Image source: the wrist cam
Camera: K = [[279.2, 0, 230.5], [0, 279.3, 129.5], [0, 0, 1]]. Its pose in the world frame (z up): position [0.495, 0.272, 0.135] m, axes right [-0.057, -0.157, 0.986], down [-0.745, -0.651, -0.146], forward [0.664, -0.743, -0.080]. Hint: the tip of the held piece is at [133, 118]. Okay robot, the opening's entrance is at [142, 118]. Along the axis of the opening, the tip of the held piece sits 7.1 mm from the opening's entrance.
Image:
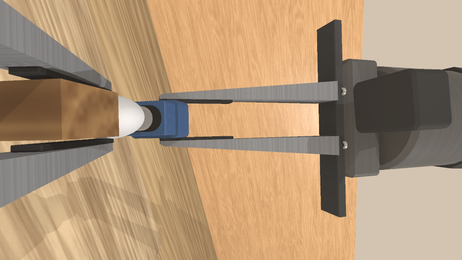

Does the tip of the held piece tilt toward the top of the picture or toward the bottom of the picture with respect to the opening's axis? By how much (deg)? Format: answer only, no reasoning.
0°

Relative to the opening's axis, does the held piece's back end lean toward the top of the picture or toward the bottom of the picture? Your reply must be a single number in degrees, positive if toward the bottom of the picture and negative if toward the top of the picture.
0

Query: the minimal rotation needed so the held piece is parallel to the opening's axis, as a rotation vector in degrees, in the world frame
[-5, -5, -2]

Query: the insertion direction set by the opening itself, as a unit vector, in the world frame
[0.63, -0.76, 0.14]

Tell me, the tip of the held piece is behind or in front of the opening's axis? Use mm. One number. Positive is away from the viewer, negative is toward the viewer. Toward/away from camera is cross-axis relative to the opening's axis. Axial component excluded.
0

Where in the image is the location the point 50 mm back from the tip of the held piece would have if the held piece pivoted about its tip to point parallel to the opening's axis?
[29, 111]

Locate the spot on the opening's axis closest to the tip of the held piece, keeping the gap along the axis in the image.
[133, 117]

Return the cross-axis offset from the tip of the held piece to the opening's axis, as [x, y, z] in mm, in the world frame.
[0.3, 0.2, 0.0]

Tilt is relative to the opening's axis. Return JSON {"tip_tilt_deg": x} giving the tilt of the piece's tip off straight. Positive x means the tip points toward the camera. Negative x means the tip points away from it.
{"tip_tilt_deg": -7}

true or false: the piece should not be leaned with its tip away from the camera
true

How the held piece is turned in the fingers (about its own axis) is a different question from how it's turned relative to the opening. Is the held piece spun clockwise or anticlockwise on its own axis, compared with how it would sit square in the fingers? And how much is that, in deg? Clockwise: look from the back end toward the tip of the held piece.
0°

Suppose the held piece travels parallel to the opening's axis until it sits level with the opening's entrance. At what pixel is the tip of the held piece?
[142, 119]

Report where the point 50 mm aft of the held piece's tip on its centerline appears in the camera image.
[50, 112]

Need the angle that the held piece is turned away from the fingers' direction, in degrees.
7°
